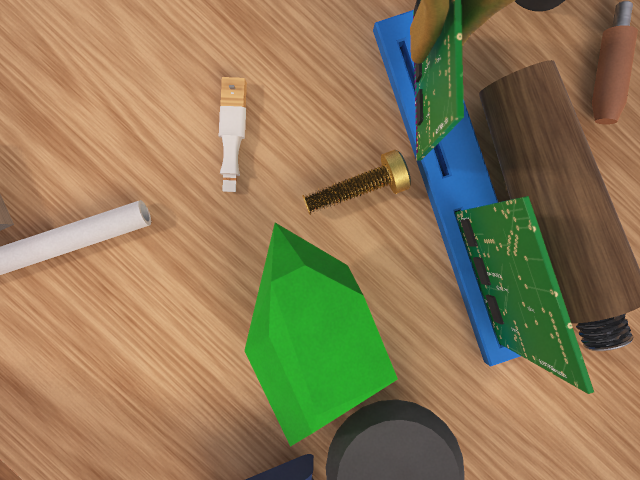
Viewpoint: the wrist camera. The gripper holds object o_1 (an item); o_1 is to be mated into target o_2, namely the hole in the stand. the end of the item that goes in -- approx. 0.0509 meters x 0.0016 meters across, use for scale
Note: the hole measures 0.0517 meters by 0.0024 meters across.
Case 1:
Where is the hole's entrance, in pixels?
(424, 108)
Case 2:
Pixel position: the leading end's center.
(416, 87)
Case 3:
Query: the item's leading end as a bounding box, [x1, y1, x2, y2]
[412, 15, 421, 159]
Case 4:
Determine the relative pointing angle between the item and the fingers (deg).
4°
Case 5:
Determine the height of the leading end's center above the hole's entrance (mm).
7.8 mm
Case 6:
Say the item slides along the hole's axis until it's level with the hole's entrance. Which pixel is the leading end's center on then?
(412, 94)
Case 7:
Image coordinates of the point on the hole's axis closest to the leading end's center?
(429, 101)
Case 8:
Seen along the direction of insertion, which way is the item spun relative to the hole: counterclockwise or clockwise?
It's spun clockwise.
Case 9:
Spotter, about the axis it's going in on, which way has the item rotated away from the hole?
Clockwise
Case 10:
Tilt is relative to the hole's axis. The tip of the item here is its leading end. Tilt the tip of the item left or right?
Left
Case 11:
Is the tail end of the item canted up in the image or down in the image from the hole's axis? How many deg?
down, 1°
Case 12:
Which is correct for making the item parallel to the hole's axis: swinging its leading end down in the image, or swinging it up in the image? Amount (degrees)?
down, 1°
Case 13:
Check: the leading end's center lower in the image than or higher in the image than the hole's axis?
higher
